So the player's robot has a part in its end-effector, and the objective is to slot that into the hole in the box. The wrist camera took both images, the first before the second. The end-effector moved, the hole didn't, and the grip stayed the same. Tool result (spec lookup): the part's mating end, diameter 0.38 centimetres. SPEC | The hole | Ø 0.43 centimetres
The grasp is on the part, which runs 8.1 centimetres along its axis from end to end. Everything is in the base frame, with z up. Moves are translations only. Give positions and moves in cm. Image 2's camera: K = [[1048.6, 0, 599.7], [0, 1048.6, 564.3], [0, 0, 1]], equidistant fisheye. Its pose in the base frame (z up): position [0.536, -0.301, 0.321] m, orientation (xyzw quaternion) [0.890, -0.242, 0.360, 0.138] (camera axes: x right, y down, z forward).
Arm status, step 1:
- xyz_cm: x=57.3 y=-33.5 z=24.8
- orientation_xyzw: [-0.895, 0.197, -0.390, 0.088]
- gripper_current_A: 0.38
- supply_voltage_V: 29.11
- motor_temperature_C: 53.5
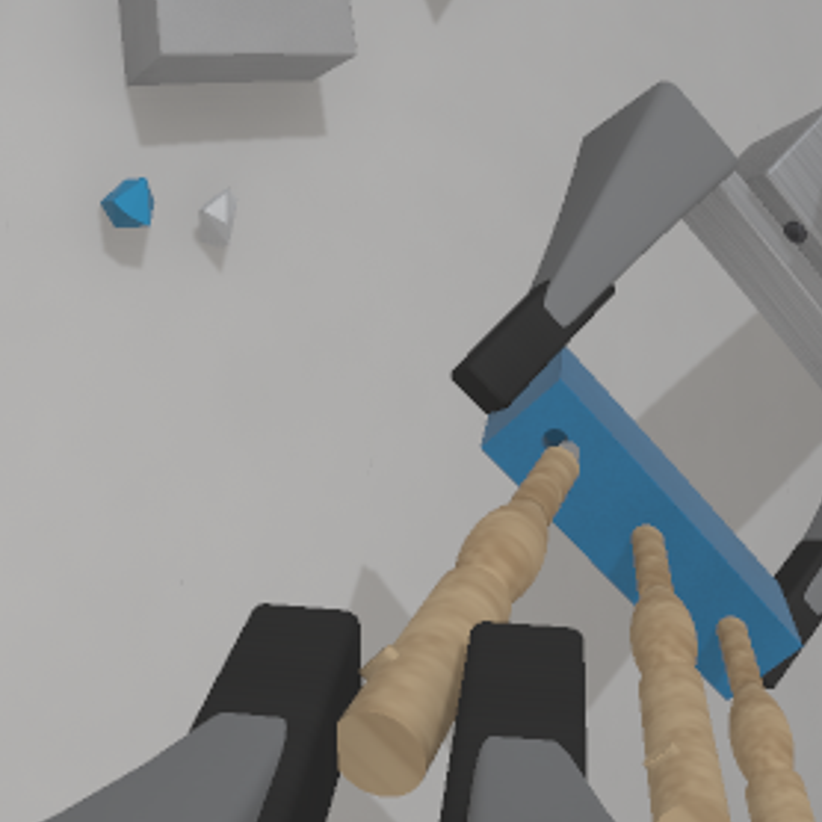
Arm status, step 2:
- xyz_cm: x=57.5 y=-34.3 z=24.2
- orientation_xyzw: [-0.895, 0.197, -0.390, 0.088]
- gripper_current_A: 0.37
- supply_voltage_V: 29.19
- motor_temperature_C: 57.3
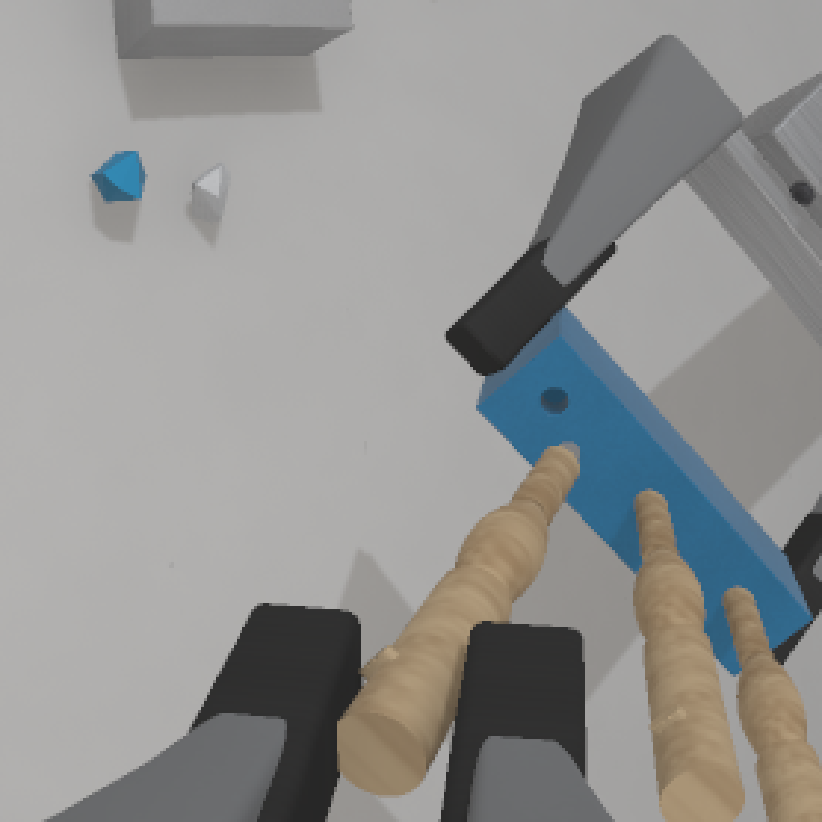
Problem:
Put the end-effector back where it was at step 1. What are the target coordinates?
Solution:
x=57.3 y=-33.5 z=24.8
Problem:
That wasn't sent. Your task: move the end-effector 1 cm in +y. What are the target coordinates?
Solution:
x=57.5 y=-33.3 z=24.2
